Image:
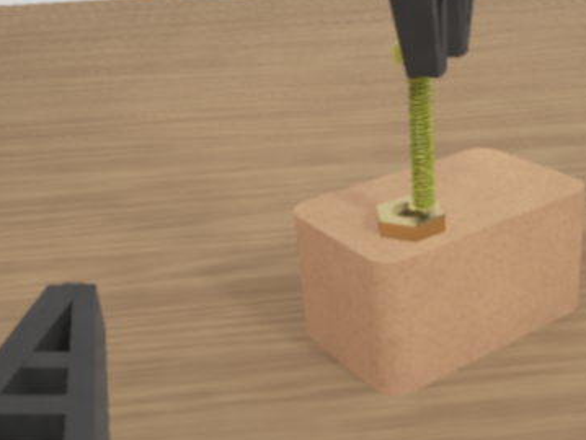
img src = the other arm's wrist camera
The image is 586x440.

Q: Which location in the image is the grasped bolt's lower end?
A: (424,205)
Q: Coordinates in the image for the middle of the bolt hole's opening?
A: (410,209)
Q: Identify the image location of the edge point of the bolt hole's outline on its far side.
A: (410,203)
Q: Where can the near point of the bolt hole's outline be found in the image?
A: (410,215)
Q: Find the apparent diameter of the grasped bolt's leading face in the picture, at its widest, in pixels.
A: 23 px
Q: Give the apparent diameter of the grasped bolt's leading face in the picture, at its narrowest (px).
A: 9 px
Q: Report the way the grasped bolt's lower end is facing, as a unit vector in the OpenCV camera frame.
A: [0.04, 0.89, 0.45]
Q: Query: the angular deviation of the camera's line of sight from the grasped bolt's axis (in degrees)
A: 66 degrees
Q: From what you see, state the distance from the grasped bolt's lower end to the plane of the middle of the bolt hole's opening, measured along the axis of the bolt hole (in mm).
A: 1.4 mm
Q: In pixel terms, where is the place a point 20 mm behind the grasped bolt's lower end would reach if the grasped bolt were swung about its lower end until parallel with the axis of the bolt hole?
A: (421,128)
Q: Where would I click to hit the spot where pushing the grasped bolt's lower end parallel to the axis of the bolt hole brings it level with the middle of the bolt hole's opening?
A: (424,210)
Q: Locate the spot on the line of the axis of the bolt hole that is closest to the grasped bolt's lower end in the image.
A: (410,204)
